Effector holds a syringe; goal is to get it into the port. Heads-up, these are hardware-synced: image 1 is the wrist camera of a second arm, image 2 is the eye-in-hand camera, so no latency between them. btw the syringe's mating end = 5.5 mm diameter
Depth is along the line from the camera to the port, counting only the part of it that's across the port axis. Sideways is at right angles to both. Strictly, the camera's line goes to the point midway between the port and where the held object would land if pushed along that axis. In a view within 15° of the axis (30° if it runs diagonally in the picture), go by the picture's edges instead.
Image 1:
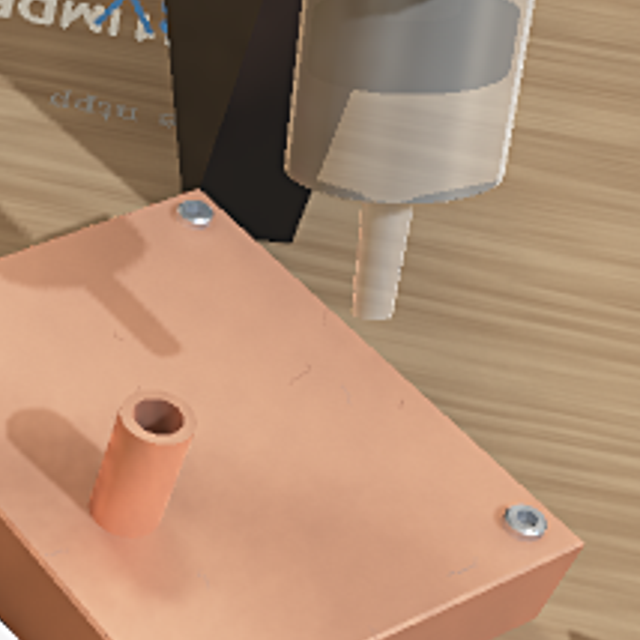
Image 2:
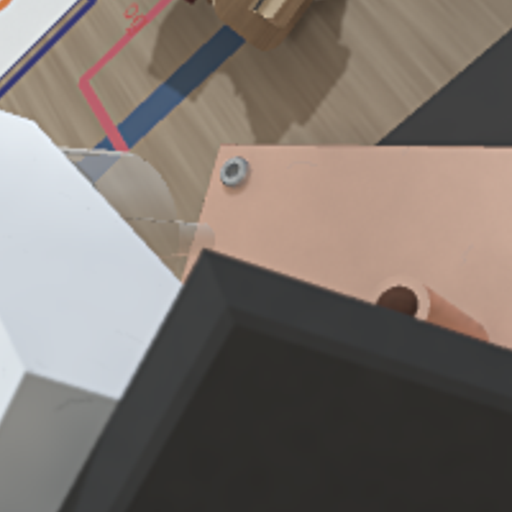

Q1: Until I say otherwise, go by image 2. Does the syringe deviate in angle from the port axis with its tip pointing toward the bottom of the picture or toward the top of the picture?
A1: up
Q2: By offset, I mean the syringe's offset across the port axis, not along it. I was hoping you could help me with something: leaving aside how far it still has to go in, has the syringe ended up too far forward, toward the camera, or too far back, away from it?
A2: back
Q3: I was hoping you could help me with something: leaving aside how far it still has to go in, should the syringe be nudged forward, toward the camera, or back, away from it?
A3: forward
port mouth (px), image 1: [158, 416]
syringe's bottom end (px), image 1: [372, 313]
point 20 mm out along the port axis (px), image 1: [204, 286]
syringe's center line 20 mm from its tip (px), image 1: [395, 143]
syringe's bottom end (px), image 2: [203, 239]
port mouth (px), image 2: [396, 308]
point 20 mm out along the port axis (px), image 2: [313, 253]
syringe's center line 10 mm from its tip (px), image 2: [152, 238]
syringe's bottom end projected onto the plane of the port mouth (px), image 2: [242, 263]
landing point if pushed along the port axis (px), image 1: [344, 373]
